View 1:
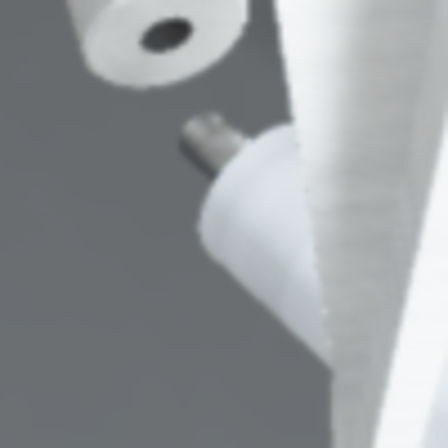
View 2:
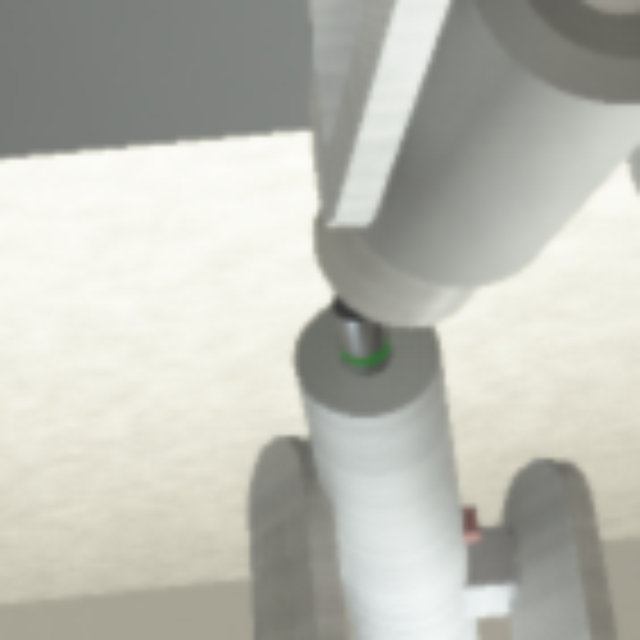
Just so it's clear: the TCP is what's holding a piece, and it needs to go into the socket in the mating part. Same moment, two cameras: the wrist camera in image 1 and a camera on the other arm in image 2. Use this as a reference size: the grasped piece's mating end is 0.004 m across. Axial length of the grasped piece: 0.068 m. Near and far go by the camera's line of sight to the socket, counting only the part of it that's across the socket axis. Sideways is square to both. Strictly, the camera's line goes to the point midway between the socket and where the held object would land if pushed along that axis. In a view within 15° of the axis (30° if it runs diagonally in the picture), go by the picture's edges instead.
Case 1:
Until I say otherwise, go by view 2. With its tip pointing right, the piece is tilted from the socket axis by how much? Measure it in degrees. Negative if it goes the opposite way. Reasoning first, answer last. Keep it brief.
Tip at [357, 301]
50 mm back along its center line: [408, 589]
If it were straight, that would be at [197, 508]
The difference has a component of 215.5 px right
At about 10.73 px/mm, that's 215.5 / 10.73 = 20.1 mm
Its rear end leans asin(20.1 / 50) = 24° that way, so its tip points left
Final answer: -24
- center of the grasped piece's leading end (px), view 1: [199, 133]
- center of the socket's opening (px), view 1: [166, 35]
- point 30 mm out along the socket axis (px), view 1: [274, 368]
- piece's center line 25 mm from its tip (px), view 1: [418, 331]
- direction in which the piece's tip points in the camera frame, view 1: [-0.54, -0.66, 0.53]
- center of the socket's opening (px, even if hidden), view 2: [395, 249]
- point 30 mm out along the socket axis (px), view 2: [281, 397]
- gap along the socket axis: 9.3 mm
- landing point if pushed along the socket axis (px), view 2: [396, 250]
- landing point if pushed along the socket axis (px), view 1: [167, 34]
